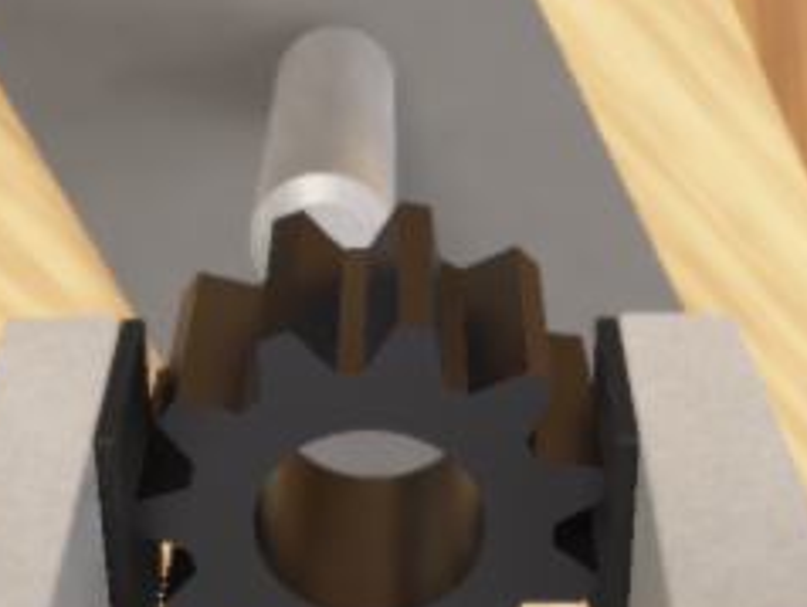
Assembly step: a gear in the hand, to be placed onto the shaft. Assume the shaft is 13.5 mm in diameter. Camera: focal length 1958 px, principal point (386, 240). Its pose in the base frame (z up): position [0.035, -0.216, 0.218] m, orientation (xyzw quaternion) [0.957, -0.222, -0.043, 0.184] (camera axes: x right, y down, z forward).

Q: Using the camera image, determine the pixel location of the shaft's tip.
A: (322, 250)

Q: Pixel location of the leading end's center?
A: (373, 391)

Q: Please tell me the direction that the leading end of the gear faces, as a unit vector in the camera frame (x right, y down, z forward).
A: [0.01, -0.48, 0.88]

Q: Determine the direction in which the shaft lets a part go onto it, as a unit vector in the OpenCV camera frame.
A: [0.00, -0.37, 0.93]

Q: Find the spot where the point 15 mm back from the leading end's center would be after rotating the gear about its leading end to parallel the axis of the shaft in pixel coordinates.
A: (372, 489)

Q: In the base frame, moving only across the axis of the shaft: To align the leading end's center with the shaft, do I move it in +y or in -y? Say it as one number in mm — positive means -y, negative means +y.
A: -0.3

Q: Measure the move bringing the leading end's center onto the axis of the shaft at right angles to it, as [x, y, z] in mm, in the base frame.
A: [-5.3, 0.3, 0.0]

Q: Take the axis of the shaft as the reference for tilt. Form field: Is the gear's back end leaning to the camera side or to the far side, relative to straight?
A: The back end leans 7° to the far side.

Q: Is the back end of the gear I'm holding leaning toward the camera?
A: No.

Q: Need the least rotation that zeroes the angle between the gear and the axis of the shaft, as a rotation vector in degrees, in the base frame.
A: [-6, 4, 0]

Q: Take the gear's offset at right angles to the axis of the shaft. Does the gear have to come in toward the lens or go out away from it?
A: out

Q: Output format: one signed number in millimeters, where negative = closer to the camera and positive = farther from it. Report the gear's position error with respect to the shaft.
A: -2.4

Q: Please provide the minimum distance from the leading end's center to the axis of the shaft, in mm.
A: 5.3 mm
